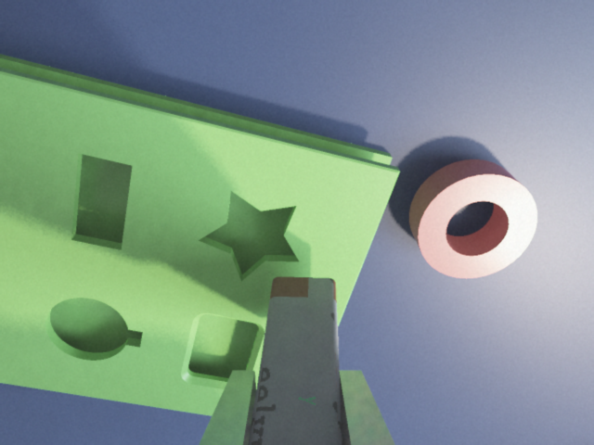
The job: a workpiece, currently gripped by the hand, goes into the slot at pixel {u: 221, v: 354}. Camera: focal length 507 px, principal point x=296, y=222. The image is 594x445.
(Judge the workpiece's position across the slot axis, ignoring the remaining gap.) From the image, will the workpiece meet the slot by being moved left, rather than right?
Yes
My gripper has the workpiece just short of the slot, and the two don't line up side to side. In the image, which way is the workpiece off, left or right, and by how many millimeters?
Right, 19.7 mm
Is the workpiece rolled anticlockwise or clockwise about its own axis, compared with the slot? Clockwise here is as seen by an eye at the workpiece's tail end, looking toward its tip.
anticlockwise
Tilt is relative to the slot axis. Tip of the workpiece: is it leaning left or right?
Right.
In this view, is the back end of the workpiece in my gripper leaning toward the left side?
Yes
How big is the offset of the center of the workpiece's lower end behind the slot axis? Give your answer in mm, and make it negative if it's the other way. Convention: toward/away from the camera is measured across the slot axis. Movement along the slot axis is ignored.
-19.6
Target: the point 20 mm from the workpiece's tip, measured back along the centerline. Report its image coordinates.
x=300, y=377
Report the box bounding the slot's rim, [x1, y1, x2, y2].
[185, 316, 260, 388]
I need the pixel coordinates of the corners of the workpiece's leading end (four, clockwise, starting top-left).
x=272, y=275, x=336, y=277, x=333, y=347, x=274, y=345
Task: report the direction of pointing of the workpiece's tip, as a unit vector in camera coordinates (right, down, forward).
[0.04, -0.49, 0.87]
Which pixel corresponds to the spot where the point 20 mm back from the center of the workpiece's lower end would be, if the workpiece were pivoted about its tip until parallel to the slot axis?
x=308, y=376
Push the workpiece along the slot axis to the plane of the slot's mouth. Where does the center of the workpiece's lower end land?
x=302, y=295
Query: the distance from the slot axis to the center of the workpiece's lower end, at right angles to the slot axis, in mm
27.8
